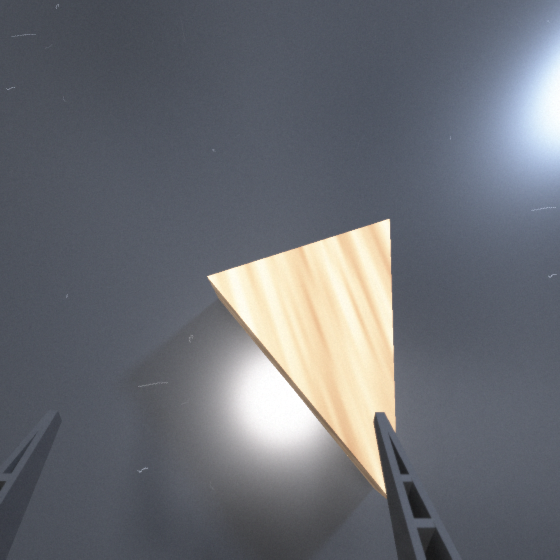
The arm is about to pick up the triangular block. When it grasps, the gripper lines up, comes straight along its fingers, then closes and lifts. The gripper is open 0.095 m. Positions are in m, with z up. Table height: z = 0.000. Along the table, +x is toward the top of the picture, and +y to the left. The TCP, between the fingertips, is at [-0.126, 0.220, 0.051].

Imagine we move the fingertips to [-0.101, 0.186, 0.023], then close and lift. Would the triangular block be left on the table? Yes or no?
No
